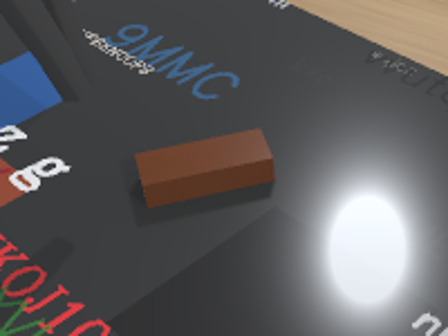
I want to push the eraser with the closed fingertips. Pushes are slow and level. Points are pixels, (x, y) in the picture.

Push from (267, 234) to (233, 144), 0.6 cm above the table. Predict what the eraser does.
It slides, and turns counterclockwise by about 50° (seen from above).
